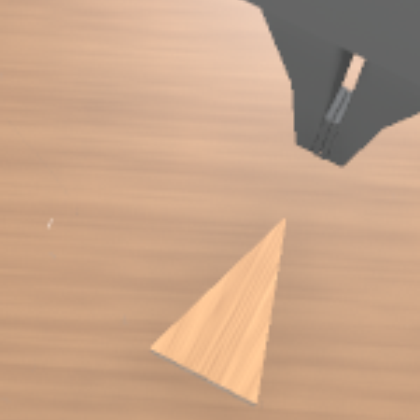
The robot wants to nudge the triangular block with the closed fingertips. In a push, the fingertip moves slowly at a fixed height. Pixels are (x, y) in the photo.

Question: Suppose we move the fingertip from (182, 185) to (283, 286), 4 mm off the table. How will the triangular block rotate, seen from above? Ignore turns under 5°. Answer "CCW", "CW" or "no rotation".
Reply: CW
